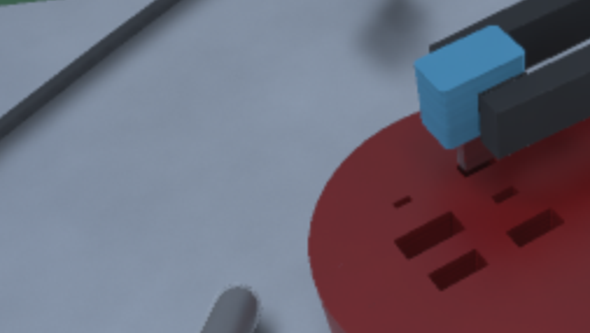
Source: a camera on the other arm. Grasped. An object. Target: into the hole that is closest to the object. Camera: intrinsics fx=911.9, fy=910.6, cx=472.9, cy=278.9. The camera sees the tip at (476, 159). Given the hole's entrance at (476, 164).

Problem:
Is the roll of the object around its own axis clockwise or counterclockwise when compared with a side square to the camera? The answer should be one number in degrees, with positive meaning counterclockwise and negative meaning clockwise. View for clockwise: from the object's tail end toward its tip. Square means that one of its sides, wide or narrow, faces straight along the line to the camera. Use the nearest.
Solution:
30

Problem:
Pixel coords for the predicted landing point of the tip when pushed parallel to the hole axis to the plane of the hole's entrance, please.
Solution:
(477, 163)

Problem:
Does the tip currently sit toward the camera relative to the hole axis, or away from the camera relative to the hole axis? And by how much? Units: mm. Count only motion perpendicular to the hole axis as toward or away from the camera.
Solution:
Away, 0.1 mm

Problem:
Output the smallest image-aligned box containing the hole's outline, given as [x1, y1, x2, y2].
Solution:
[456, 151, 497, 177]

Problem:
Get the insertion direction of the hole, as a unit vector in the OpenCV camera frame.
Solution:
[0.06, 0.59, 0.80]

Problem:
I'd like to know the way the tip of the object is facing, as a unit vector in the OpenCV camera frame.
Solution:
[0.06, 0.60, 0.80]

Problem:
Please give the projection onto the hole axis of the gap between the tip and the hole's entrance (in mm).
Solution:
1.7 mm

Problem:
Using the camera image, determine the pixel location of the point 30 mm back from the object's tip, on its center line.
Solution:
(470, 80)

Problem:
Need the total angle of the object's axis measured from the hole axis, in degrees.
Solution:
0°
